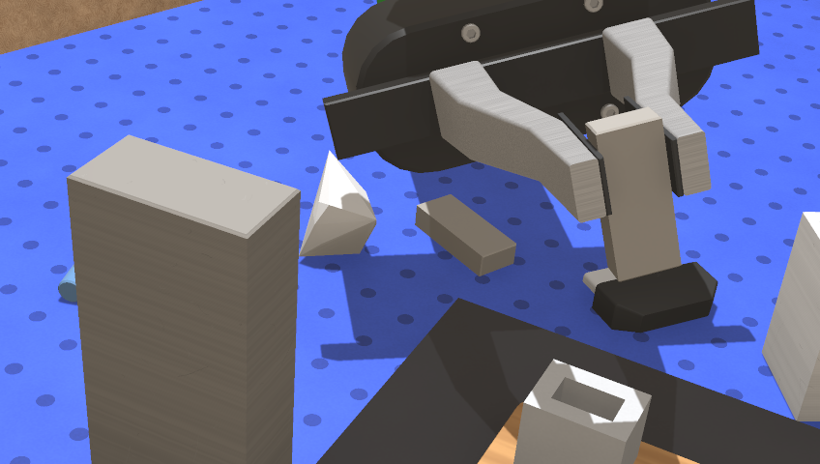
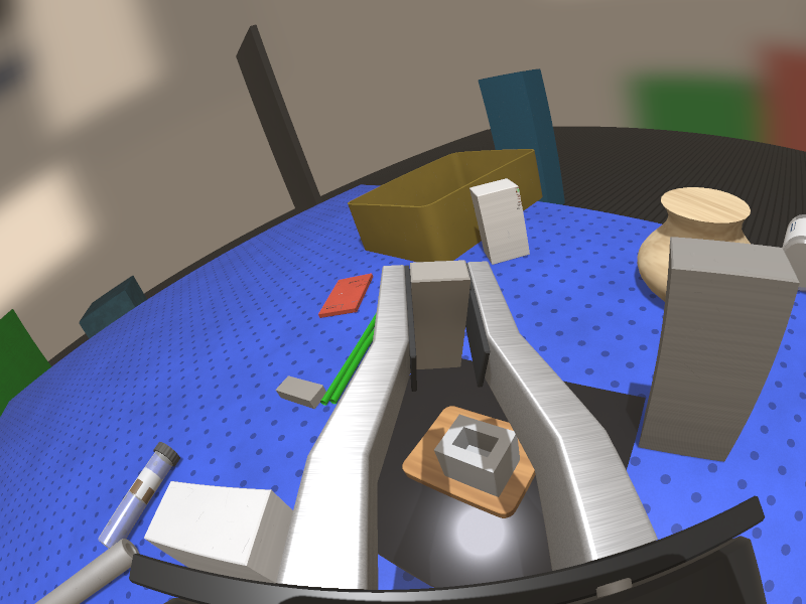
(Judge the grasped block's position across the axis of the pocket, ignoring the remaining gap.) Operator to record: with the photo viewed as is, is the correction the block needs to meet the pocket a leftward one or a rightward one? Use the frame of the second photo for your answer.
Rightward
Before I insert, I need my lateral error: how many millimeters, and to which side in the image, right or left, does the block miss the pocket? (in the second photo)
5 mm, left
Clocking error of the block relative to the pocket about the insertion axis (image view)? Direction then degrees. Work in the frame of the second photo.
CCW 37 deg
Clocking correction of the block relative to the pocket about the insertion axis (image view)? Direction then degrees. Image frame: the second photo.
CW 37 deg
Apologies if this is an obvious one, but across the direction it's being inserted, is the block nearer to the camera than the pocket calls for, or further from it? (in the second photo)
further
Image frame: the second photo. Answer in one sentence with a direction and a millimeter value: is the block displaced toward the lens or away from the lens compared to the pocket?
It is displaced 5 mm away from the lens.
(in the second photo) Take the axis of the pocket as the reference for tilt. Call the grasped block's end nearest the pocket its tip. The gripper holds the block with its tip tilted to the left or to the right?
The tip is tilted to the left.
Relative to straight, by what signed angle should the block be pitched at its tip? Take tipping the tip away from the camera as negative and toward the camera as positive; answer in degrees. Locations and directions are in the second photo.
+13°
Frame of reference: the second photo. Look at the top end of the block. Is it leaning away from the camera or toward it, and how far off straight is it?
Toward the camera, 13 degrees
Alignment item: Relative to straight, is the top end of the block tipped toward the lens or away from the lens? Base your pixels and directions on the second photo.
The top end is tipped 13° toward the lens.
